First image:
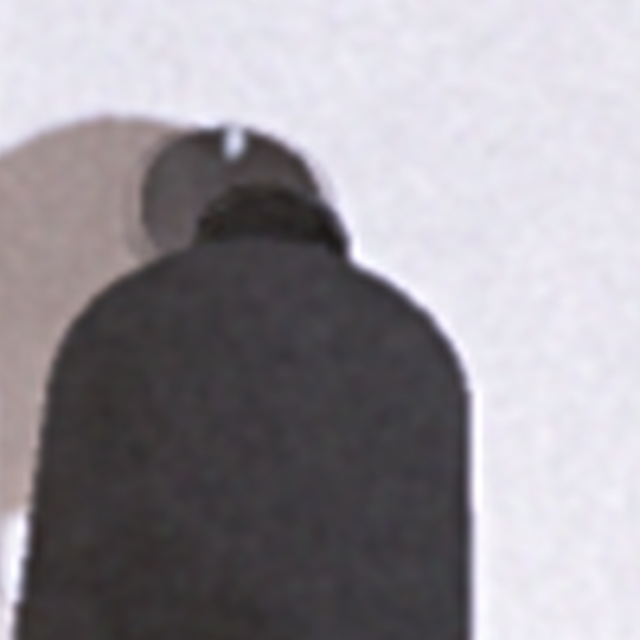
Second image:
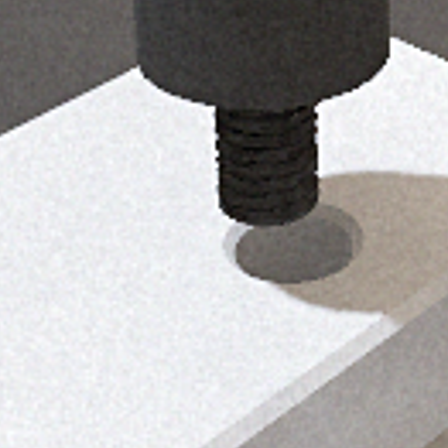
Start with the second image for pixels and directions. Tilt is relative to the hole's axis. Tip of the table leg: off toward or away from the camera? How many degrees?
Toward, 4°
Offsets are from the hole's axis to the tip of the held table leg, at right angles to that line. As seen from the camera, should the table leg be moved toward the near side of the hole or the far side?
near
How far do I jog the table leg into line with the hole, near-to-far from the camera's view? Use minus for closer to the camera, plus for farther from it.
-1.7 mm
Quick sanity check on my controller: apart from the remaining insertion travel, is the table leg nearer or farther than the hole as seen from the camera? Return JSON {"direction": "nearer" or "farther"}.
{"direction": "farther"}
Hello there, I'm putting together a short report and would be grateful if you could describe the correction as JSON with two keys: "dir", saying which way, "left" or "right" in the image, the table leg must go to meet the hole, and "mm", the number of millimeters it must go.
{"dir": "right", "mm": 2.2}
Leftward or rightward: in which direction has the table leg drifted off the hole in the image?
Leftward
